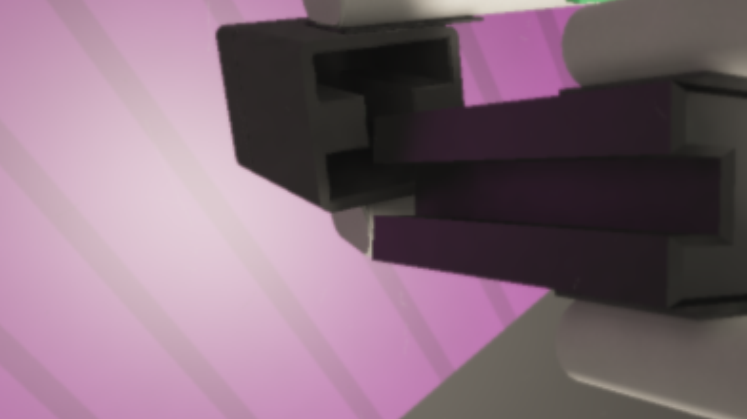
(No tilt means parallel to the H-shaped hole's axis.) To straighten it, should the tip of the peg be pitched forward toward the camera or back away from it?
The tip should be pitched forward toward the camera.

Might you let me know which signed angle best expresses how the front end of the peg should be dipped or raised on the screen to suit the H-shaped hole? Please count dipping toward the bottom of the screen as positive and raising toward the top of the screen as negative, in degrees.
-10°

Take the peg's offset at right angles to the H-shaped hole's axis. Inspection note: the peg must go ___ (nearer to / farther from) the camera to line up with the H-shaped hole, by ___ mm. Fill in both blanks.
Nearer to, 11.9 mm

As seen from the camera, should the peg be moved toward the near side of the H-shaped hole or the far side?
near

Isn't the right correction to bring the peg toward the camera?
Yes

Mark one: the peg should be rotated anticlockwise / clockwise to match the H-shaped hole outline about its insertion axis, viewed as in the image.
anticlockwise

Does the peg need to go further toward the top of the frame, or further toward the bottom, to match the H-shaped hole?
Further toward the top

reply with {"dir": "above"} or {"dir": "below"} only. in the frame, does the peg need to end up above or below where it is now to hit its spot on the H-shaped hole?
{"dir": "above"}

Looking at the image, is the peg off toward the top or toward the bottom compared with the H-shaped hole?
It's off toward the bottom of the image.
